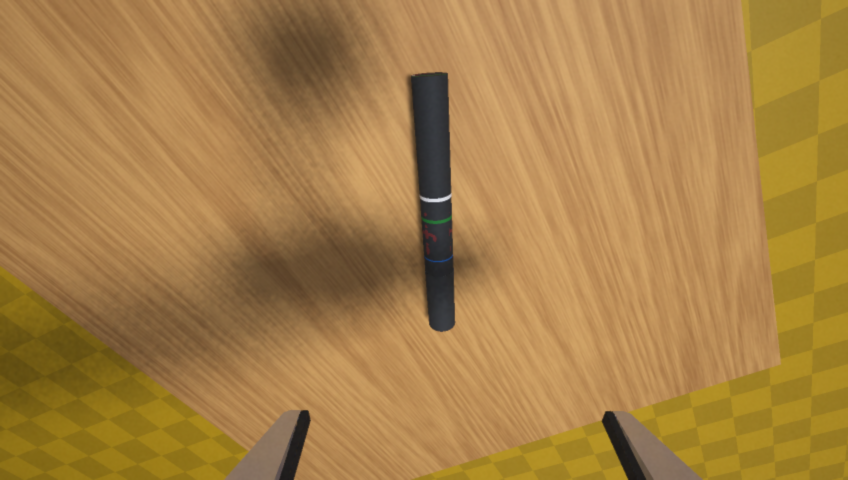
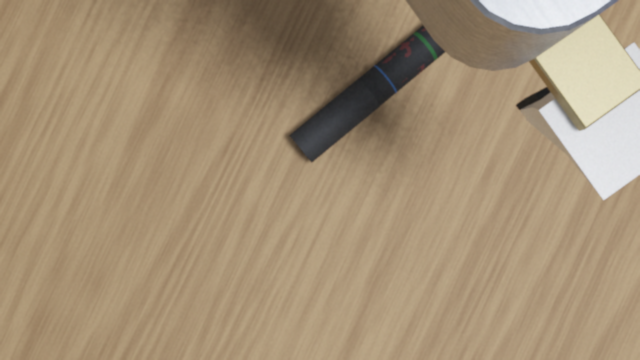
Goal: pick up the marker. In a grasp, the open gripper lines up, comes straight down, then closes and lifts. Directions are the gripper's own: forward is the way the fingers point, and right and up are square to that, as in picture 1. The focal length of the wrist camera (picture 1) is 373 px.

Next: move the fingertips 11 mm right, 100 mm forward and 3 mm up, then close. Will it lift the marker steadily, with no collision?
No.

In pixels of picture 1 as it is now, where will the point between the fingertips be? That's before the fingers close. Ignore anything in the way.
[462, 231]

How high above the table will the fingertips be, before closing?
18 mm

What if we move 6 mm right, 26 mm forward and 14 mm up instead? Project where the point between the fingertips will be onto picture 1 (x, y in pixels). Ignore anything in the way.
[471, 309]

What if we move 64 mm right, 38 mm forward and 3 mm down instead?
[623, 326]

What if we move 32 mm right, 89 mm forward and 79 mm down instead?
[491, 363]

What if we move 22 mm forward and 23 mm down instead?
[448, 399]

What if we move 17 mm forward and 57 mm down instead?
[445, 469]

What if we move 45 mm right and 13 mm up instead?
[636, 382]

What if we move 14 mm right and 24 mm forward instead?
[492, 349]
